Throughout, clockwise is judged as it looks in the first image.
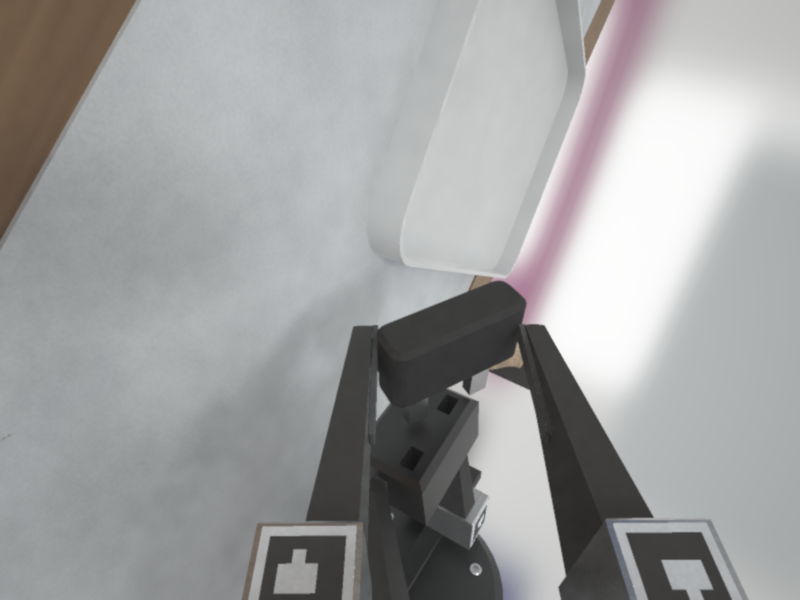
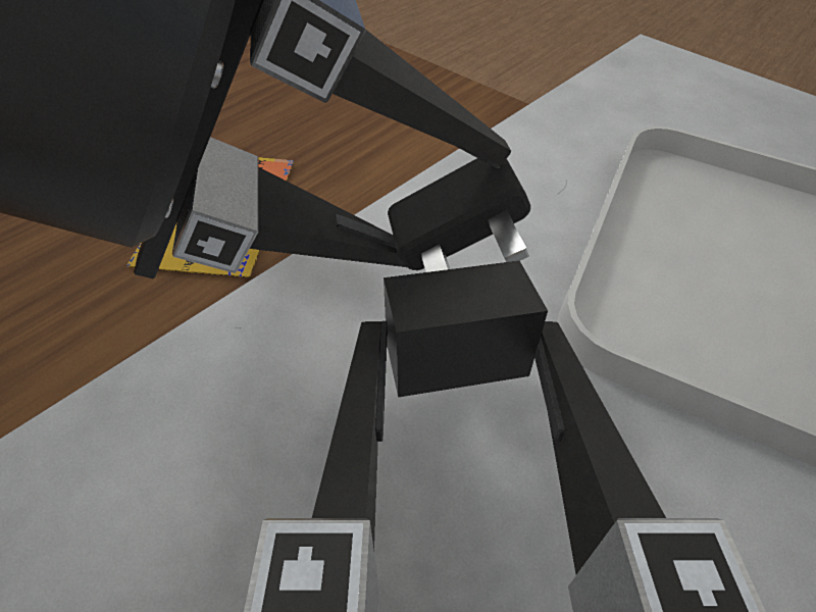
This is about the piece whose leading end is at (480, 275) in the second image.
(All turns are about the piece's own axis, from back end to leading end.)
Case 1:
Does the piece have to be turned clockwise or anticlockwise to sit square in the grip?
clockwise
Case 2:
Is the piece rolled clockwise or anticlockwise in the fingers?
anticlockwise
